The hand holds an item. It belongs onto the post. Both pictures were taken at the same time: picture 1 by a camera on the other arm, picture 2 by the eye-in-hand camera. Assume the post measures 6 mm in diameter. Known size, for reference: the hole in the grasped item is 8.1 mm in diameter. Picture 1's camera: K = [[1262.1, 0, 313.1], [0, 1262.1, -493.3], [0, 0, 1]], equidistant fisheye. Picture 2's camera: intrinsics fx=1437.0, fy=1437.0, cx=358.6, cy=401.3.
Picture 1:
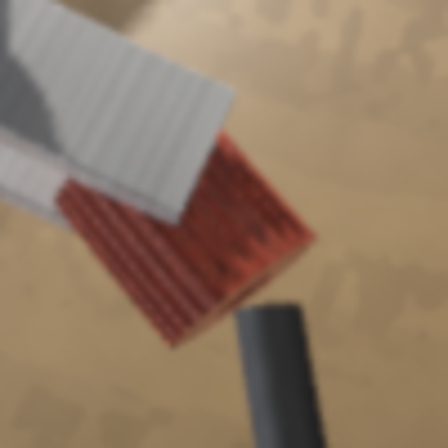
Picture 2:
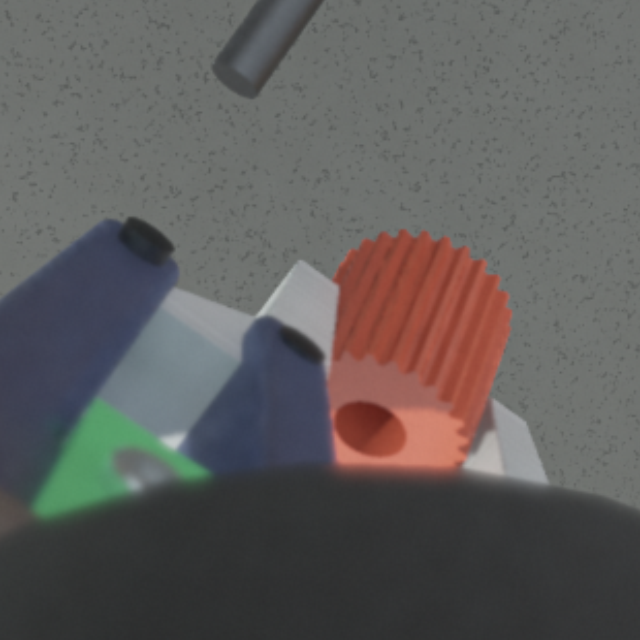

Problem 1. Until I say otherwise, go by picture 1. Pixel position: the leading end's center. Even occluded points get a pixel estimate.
(245,294)
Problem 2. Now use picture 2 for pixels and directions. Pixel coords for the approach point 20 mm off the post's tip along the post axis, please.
(132,224)
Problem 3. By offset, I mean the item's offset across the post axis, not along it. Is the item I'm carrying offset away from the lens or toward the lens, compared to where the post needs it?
It's offset away from the lens.
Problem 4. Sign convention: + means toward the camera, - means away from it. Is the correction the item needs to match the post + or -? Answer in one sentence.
The correction is +.
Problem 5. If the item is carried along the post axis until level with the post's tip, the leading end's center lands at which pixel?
(454,254)
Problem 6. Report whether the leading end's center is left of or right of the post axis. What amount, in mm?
31.5 mm right
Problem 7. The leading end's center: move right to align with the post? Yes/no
no
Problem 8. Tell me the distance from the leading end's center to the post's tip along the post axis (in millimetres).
7.2
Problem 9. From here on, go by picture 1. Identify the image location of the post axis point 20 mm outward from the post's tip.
(235,102)
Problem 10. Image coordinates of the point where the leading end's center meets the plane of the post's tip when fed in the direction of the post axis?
(255,354)
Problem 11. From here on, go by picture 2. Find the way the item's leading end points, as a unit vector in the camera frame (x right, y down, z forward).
[0.29, -0.66, 0.69]
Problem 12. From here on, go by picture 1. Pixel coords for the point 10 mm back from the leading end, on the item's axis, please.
(188,228)
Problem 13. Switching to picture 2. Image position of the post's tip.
(234,80)
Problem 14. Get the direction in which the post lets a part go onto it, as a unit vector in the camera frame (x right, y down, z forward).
[0.52, -0.82, 0.23]
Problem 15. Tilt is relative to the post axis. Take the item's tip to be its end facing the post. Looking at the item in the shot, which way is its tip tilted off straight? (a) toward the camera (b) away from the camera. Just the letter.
b
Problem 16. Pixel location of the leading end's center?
(422,304)
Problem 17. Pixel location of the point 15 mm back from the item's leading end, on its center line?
(386,389)
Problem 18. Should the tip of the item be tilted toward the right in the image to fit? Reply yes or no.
yes
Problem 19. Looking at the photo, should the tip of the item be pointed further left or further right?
It should be pointed further right.
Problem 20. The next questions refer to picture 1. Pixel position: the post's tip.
(267,308)
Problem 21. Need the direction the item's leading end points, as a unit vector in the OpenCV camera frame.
[0.65, 0.58, -0.49]
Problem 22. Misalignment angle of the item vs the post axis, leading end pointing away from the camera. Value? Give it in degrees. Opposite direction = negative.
4.2
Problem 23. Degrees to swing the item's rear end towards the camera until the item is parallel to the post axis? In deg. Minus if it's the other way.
-4.2
